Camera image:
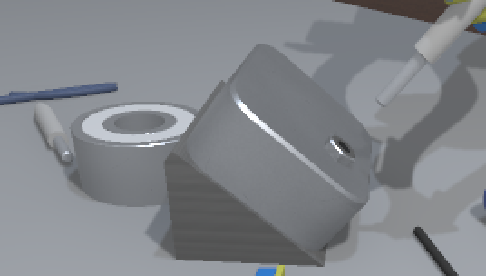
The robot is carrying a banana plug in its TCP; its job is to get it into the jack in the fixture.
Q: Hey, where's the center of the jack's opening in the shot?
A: (343, 146)
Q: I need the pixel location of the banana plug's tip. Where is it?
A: (380, 103)
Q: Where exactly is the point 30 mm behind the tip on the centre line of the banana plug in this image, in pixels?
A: (455, 19)
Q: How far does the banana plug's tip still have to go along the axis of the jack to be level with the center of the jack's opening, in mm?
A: 16.2 mm
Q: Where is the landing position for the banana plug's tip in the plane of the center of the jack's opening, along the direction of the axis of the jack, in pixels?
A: (342, 143)
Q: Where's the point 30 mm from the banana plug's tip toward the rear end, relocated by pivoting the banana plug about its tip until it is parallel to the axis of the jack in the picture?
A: (456, 20)
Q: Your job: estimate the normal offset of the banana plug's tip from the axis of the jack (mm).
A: 1.3 mm
